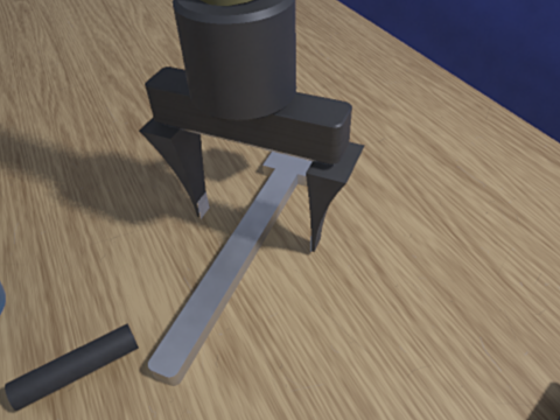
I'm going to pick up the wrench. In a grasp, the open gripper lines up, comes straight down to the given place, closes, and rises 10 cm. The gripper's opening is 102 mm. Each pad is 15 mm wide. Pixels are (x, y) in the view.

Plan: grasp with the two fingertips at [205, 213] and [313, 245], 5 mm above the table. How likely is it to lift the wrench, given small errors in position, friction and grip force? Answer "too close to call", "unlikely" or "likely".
likely
